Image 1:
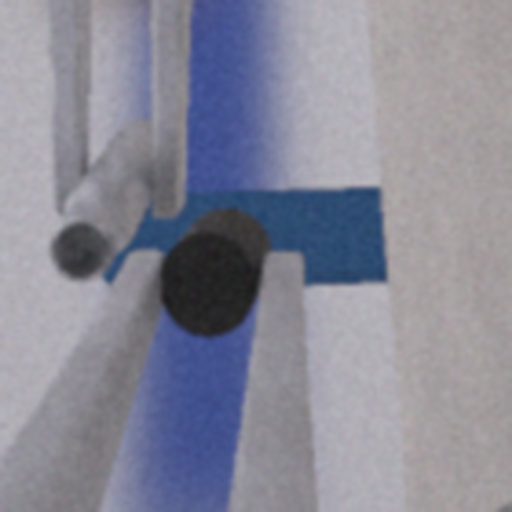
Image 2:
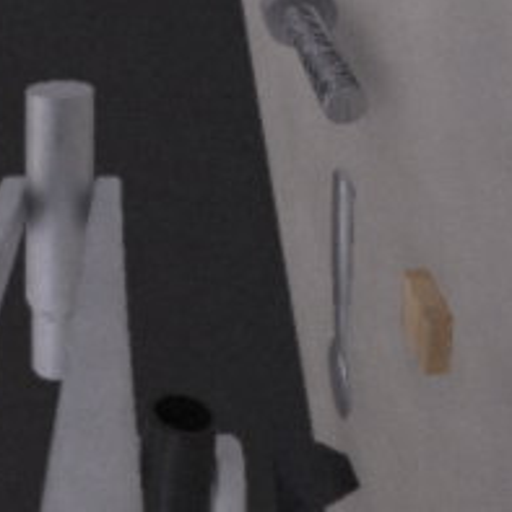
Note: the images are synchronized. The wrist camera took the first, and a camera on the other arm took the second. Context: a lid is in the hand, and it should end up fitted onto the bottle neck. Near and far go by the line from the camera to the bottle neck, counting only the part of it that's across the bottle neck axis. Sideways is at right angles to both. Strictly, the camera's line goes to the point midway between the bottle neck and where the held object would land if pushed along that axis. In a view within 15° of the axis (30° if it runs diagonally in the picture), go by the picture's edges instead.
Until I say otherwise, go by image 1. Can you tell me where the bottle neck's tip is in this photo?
(81, 250)
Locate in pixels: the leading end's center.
(227, 254)
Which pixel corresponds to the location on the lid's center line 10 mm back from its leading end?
(215, 272)
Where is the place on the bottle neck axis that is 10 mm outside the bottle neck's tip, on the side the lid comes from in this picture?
(67, 273)
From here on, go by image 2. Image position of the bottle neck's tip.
(59, 362)
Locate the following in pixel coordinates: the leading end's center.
(182, 412)
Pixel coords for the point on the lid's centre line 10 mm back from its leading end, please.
(178, 460)
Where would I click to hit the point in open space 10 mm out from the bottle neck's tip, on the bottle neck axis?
(59, 406)
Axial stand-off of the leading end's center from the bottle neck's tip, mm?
9.3 mm
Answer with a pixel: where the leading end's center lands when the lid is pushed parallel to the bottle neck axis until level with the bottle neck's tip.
(182, 371)
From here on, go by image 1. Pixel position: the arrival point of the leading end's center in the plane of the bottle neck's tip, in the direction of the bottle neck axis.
(232, 234)
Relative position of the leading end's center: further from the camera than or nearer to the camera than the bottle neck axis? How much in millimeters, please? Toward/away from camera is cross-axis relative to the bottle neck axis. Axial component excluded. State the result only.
13.7 mm nearer
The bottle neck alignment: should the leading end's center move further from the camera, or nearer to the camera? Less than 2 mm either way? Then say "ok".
Further
